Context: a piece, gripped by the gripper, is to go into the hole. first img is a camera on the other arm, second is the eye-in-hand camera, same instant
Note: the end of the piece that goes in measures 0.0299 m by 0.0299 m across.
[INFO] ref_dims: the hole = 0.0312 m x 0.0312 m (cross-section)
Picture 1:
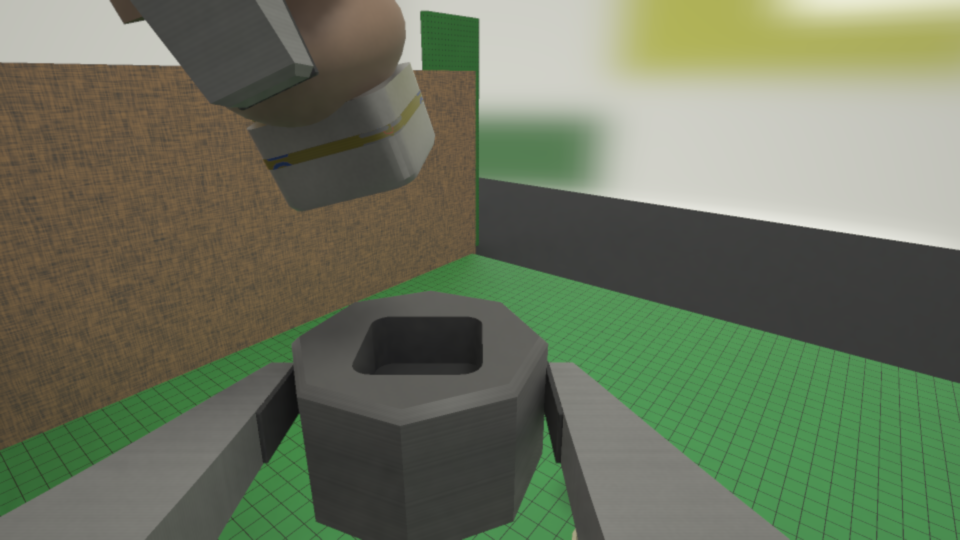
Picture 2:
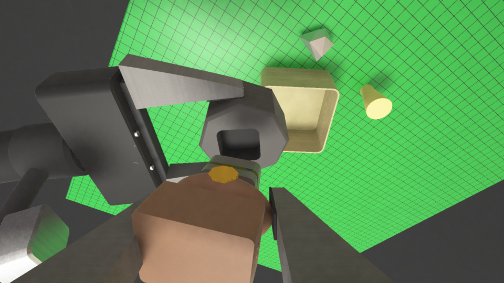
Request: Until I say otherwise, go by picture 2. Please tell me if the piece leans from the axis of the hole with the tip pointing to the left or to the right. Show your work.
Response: Tip at (235, 179)
50 mm back along its center line: (202, 240)
If it were straight, that would be at (230, 262)
The difference has a component of 28.0 px to the left
At about 2.32 px/mm, that's 28.0 / 2.32 = 12.1 mm
Its back end leans asin(12.1 / 50) = 14° that way, so its tip points to the right
Answer: right
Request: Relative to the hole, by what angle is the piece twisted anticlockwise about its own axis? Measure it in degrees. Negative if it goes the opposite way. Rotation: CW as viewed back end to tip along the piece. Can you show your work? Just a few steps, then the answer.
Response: Across its tip, its midline runs from (212, 174) to (258, 183)
Matched to the hole, that would run from (212, 177) to (258, 181)
So it's rolled about 8° clockwise
Answer: -8
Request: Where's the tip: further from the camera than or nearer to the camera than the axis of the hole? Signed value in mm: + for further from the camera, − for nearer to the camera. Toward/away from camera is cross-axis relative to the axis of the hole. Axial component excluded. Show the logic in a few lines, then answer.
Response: Picture 2: tip at (235, 179), hole at (239, 146)
Picture 1: tip at (368, 173), hole at (422, 342)
Let g be the gap along the axis, d the offset away from picture 2's camera, and s the offset to the right in picture 2
s ≈ -1.3 mm
In picture 2 it looks 19.8 mm out along the axis: 0.65 g + 0.76 d = 19.8
In picture 1 it looks 39.0 mm out along the axis: 0.88 g - 0.13 d + 0.45 s = 39.0
Solving: g = 43.4 mm, d = -11.0 mm
Answer: -11.0
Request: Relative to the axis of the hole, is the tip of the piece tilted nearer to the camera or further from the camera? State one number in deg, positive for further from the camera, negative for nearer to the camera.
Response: 15
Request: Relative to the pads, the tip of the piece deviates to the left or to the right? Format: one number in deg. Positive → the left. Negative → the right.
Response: -14
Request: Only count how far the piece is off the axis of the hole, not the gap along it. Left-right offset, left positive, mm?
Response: 1.3 mm
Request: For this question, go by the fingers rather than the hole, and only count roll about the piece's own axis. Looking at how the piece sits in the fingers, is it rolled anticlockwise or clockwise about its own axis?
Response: clockwise
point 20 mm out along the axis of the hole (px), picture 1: (419, 269)
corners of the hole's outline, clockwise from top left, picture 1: (374, 316), (482, 316), (483, 374), (347, 374)
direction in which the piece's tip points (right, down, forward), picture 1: [0.28, 0.81, 0.51]
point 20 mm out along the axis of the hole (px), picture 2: (238, 164)
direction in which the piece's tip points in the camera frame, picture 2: [0.22, -0.39, 0.89]
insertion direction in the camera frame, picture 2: [0.00, -0.63, 0.78]
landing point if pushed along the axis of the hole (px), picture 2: (238, 134)
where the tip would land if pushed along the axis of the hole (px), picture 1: (381, 341)
